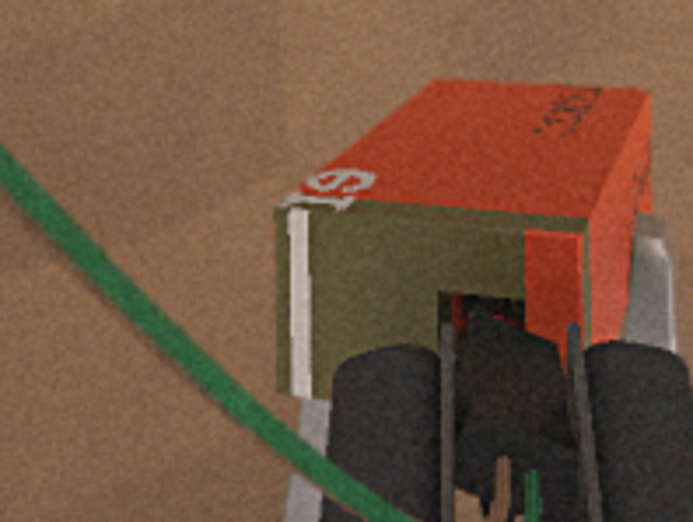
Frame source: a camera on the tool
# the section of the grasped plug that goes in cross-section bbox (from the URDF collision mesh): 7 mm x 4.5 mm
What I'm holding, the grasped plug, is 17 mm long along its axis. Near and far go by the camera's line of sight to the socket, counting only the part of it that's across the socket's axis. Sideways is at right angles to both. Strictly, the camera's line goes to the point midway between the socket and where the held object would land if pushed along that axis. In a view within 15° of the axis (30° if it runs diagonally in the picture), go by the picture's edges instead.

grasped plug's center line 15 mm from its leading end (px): [515, 451]
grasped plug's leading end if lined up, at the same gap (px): [472, 341]

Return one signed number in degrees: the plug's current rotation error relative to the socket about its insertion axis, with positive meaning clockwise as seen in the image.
22.6

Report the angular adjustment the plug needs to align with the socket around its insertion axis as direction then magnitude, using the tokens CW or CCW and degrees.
CCW 22.6
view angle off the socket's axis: 29.0°
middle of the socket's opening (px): [481, 325]
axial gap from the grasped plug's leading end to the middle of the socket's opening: 2.7 mm

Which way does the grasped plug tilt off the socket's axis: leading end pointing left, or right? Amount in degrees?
left, 13.1°

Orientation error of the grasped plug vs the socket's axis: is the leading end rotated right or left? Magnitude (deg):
left, 13.1°
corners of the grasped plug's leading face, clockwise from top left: [474, 308], [557, 341], [535, 395], [453, 362]

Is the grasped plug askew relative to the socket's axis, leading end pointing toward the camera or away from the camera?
away
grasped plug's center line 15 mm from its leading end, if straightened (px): [451, 458]

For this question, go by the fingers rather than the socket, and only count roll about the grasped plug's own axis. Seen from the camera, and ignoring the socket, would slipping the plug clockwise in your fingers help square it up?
No

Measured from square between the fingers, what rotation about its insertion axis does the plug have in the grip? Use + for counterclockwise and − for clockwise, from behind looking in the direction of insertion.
-22.6°
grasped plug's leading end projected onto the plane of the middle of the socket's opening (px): [513, 336]
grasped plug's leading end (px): [505, 351]
